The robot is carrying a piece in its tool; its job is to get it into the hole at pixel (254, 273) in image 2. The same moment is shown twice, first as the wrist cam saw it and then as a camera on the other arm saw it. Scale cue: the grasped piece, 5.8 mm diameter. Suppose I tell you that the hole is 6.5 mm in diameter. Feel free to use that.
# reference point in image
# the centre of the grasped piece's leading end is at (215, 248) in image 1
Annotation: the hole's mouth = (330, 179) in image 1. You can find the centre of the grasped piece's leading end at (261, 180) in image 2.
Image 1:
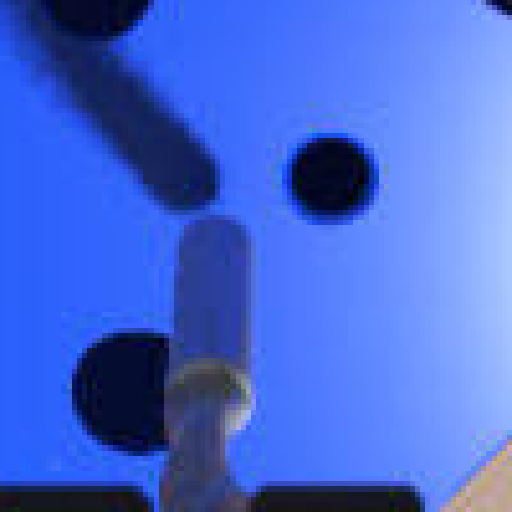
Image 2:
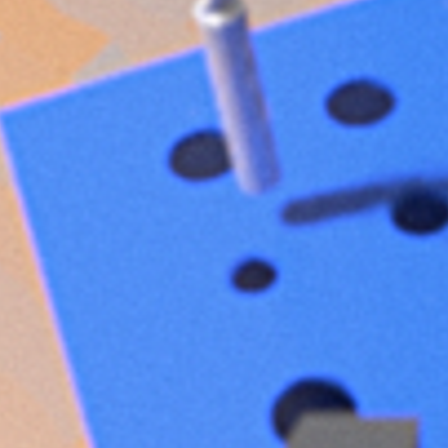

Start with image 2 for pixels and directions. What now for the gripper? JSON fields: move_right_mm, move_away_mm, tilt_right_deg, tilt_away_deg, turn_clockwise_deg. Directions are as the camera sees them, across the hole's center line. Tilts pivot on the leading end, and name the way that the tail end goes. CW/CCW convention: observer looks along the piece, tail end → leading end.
{"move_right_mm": -3.7, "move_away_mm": -8.5, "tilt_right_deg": 0, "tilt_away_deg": 0, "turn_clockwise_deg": 0}
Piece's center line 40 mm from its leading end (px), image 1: (206, 458)
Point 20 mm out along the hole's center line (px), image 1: (336, 265)
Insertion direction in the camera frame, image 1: [0.00, -0.44, 0.90]
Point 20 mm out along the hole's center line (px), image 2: (227, 169)
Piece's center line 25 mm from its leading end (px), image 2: (228, 40)
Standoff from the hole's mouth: 8 mm
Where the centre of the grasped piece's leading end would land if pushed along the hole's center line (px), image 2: (270, 218)
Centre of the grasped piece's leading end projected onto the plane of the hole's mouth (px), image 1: (217, 216)
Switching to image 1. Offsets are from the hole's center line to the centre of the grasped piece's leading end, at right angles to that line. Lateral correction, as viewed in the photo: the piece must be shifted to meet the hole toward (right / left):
Right
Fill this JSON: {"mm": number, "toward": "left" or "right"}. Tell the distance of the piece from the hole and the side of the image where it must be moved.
{"mm": 9, "toward": "right"}
